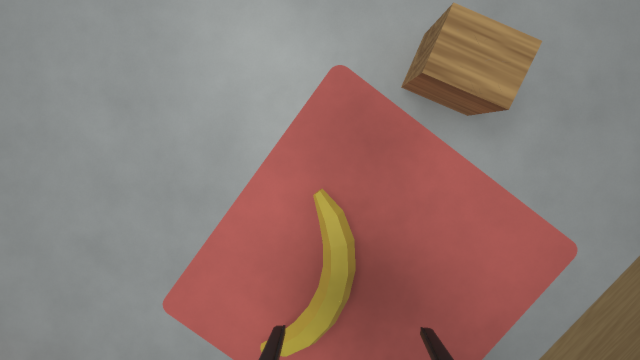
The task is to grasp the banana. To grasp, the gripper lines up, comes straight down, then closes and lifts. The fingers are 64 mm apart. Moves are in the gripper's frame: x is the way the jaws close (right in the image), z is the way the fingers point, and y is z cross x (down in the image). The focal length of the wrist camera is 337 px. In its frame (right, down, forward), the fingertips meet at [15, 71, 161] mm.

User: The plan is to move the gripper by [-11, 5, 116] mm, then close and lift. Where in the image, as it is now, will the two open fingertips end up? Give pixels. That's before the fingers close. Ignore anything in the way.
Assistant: [291, 254] and [369, 254]

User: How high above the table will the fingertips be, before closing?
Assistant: 4 mm

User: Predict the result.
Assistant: It's held firmly, and lifts cleanly.
